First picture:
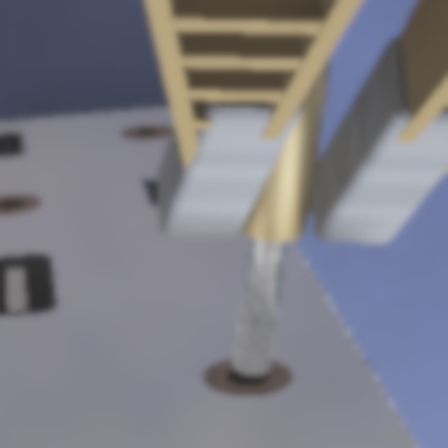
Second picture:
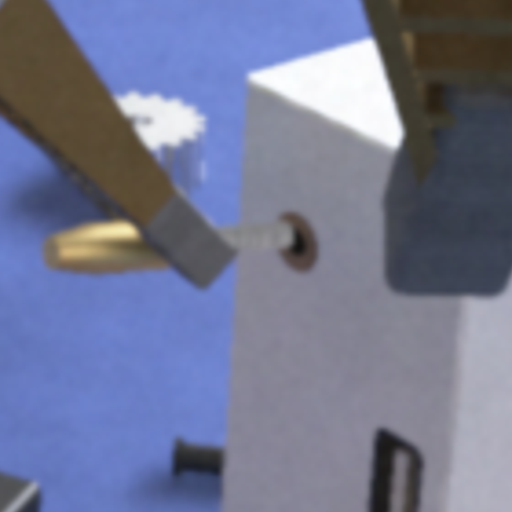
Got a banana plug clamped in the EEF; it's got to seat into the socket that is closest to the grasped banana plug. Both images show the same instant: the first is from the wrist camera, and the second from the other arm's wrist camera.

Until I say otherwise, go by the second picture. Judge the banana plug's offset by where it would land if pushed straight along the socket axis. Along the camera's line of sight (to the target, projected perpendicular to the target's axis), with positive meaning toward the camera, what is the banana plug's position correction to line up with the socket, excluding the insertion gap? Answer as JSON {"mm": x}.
{"mm": -1}
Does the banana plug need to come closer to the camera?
No.
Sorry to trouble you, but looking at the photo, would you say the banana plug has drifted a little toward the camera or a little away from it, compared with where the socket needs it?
toward
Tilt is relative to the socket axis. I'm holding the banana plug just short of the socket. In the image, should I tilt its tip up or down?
Up
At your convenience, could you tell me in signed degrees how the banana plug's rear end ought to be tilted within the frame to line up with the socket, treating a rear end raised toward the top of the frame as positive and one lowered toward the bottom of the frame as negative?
-12°
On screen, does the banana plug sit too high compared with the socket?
Yes
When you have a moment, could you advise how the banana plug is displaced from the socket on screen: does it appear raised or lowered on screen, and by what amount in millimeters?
Raised, 2 mm
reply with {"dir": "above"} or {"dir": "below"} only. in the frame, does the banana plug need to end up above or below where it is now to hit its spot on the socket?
{"dir": "below"}
